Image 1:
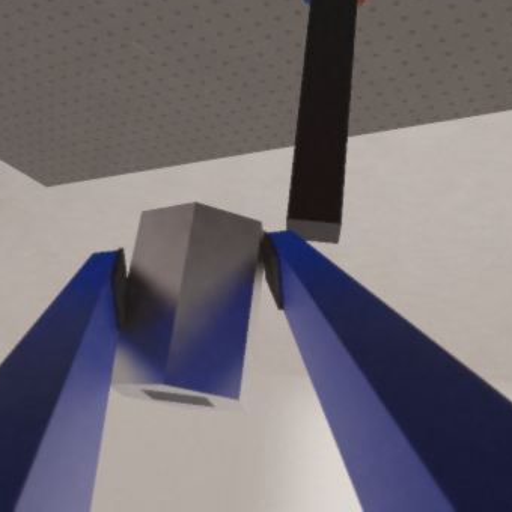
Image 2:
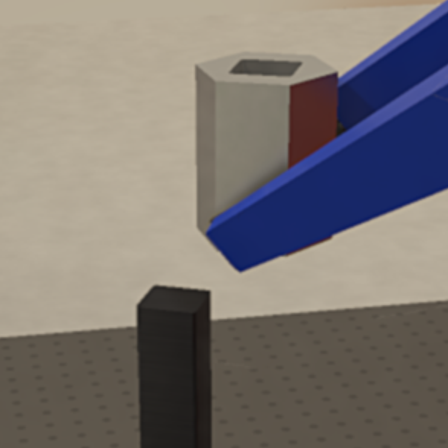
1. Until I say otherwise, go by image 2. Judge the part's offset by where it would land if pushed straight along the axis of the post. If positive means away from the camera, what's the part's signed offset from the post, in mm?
+18.7 mm

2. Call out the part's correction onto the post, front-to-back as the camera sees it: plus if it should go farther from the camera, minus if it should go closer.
-18.7 mm

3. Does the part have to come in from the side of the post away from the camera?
Yes

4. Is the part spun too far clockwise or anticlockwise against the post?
anticlockwise

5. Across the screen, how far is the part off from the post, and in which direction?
18.8 mm to the right

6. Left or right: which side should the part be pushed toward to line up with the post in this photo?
left
